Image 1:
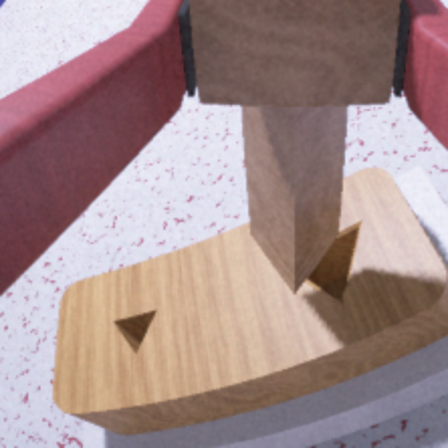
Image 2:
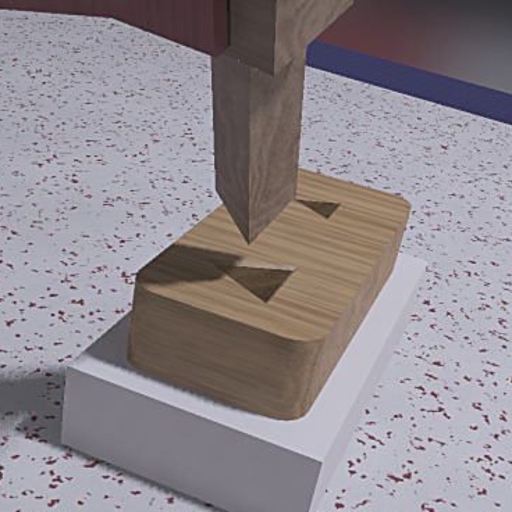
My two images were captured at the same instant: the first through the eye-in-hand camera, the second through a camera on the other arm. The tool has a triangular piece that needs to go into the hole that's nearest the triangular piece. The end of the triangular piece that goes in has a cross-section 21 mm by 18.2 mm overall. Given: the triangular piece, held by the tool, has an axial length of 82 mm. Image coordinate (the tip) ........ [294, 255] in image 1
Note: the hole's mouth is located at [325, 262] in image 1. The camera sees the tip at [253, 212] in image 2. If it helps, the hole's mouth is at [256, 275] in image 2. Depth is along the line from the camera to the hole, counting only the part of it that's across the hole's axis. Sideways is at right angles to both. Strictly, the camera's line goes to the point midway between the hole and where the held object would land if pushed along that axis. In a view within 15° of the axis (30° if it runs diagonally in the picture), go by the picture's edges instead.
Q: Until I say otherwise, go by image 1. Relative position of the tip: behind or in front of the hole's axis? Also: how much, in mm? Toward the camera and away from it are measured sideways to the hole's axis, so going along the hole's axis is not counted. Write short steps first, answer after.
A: Image 1: tip at [294, 255], hole at [325, 262]
Image 2: tip at [253, 212], hole at [256, 275]
Let g be the gap along the axis, d the offset away from image 1's camera, and s the offset to the right in image 1
s ≈ -4.2 mm
In image 1 it looks 6.0 mm out along the axis: 0.58 g + 0.82 d + 0.02 s = 6.0
In image 2 it looks 15.7 mm out along the axis: 0.9 g + 0.04 d - 0.44 s = 15.7
Solving: g = 15.6 mm, d = -3.6 mm
Answer: in front, 3.6 mm
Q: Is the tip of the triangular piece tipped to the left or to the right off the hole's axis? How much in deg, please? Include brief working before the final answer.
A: Tip at [294, 255]
50 mm back along its center line: [294, 92]
If it were straight, that would be at [174, 126]
The difference has a component of 112.4 px to the right
At about 5.53 px/mm, that's 112.4 / 5.53 = 20.3 mm
Its tail end leans asin(20.3 / 50) = 24° that way, so its tip points to the left
Answer: left, 24°
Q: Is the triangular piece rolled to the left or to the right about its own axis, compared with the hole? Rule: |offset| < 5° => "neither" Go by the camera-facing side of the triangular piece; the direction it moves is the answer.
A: left
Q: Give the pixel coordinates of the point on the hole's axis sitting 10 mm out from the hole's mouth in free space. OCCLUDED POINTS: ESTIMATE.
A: [309, 246]
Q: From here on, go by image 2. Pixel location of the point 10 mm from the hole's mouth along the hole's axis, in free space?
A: [263, 240]
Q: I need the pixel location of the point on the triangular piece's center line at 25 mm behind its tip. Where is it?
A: [254, 137]
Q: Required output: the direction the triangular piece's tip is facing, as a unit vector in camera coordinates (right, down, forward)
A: [0.04, 0.58, 0.81]
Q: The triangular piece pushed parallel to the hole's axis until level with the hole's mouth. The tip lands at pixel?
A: [243, 266]
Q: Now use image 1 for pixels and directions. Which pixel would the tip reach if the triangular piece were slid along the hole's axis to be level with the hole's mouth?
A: [321, 280]
